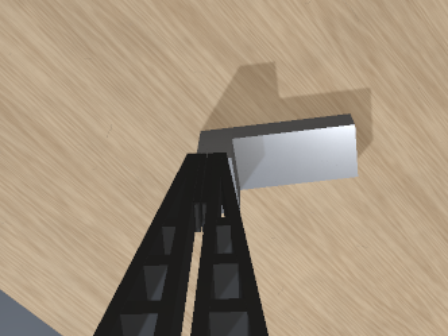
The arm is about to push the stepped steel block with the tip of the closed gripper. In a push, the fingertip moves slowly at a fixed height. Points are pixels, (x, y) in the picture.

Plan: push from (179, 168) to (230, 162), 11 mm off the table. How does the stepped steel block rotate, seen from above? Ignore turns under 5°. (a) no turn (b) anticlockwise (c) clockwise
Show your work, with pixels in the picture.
In the picture, it goes mostly right.
The center of mass is at (265, 159).
The push's line passes through the center of mass.
Pushing right, through the center of mass, slides it with almost no turn.
Answer: a
